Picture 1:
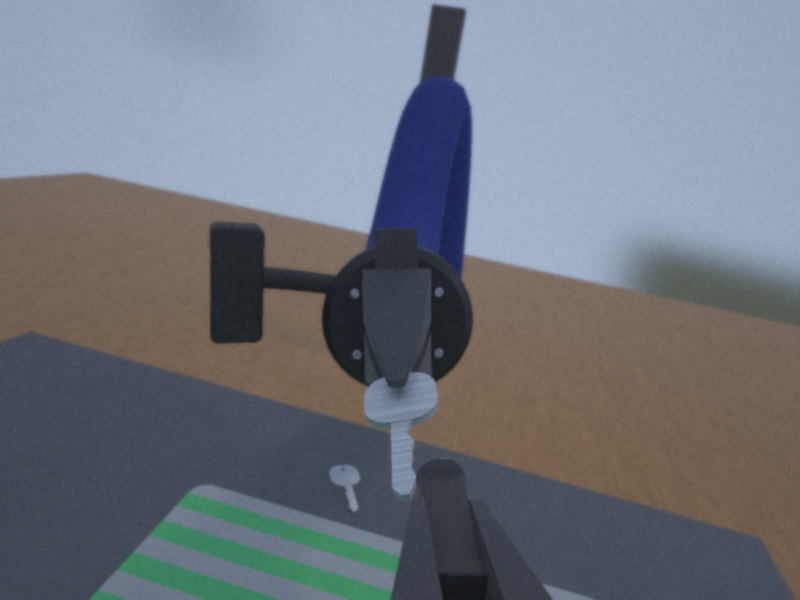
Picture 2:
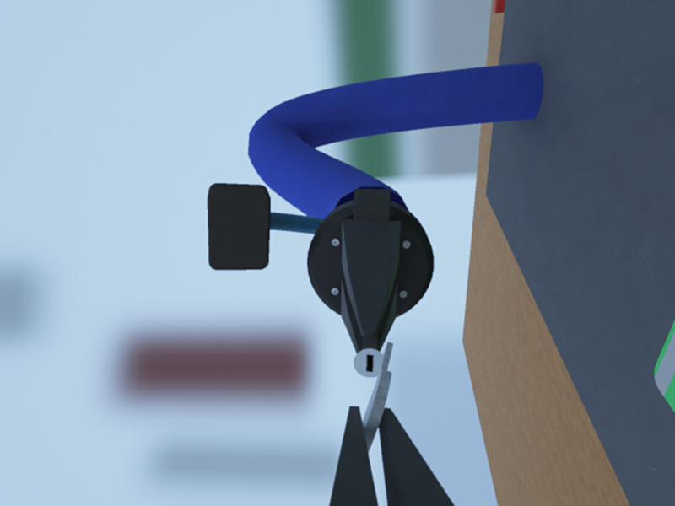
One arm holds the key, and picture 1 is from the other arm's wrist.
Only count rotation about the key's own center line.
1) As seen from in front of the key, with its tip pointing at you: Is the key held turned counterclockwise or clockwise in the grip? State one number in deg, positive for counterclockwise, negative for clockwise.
9.8

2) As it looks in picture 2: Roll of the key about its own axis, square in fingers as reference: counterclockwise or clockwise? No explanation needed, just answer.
clockwise

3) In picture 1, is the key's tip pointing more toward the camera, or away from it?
toward

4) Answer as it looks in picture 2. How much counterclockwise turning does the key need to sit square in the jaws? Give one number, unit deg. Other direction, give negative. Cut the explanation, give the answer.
9.8

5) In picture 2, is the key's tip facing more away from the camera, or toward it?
away
